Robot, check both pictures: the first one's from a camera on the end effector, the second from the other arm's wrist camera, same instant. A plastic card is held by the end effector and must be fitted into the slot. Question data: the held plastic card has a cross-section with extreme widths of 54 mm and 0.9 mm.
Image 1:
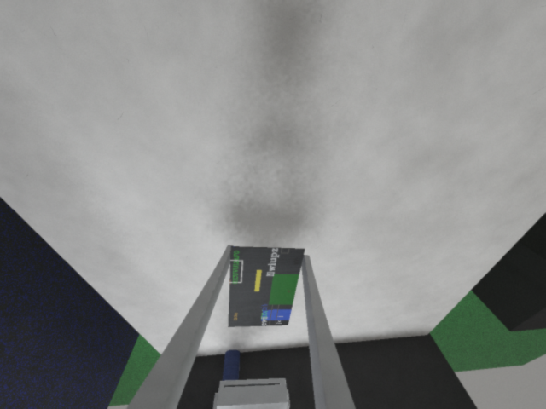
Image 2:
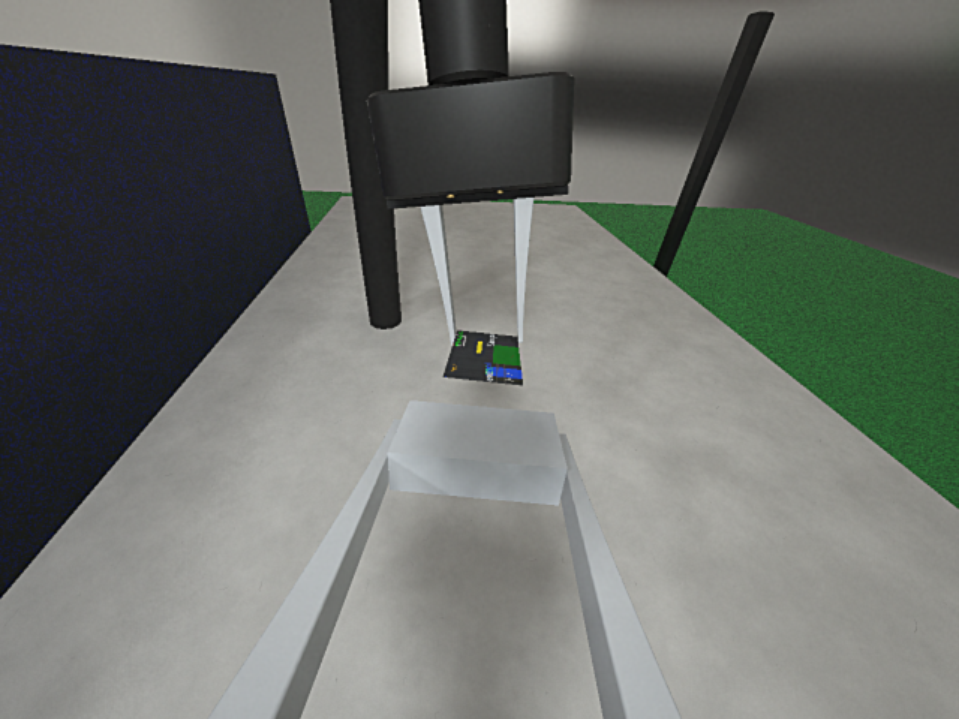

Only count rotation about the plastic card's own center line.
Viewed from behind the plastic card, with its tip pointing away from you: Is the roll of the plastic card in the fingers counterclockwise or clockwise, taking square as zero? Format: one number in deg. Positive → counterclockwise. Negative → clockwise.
10

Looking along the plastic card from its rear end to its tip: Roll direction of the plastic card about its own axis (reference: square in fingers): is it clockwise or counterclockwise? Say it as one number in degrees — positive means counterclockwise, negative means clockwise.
10

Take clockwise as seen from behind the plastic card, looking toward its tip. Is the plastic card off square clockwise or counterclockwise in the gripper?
Counterclockwise
